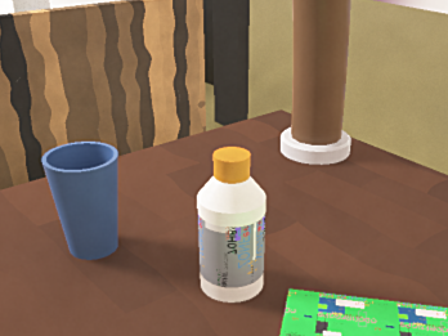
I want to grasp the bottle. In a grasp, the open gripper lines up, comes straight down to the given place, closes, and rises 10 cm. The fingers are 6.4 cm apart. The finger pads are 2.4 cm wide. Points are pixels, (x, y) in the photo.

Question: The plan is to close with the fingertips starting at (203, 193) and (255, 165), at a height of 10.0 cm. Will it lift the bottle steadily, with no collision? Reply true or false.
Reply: true
